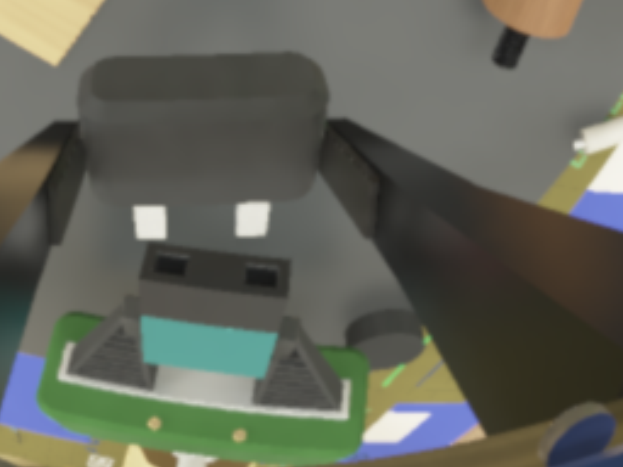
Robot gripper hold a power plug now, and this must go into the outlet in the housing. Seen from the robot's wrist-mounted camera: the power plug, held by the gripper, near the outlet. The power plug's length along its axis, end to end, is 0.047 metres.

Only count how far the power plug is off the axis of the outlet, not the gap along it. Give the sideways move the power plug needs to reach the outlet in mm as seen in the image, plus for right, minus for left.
+4.3 mm
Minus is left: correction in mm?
4.3 mm
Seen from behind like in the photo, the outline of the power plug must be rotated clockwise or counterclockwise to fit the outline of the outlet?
clockwise
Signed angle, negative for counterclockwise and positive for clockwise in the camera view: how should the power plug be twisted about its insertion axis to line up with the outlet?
11°
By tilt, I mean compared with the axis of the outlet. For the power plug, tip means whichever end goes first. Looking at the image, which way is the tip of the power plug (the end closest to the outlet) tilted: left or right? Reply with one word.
right
